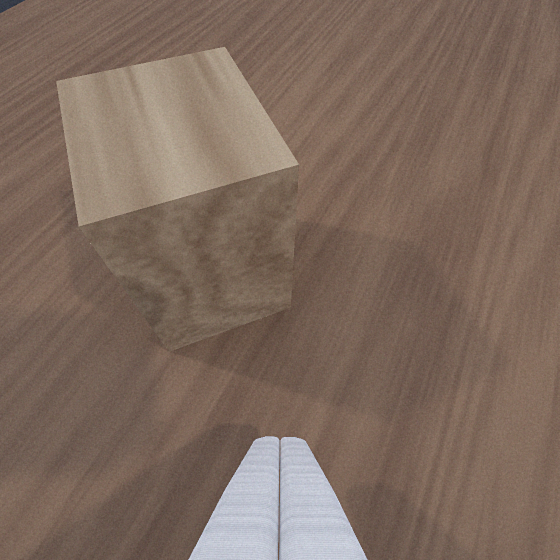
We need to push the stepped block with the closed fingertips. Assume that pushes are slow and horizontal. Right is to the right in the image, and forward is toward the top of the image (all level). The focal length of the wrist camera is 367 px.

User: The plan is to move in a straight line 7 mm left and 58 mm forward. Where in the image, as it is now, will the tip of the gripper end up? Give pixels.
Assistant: [258, 255]

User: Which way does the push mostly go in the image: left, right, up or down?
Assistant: up

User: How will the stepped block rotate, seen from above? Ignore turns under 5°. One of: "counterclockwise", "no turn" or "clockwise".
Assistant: counterclockwise

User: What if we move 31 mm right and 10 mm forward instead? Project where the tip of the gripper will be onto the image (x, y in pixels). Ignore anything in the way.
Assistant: [395, 402]

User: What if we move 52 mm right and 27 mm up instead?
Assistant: [555, 423]

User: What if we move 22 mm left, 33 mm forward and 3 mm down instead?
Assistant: [209, 330]

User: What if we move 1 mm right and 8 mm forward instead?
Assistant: [285, 411]

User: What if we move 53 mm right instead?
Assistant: [491, 444]
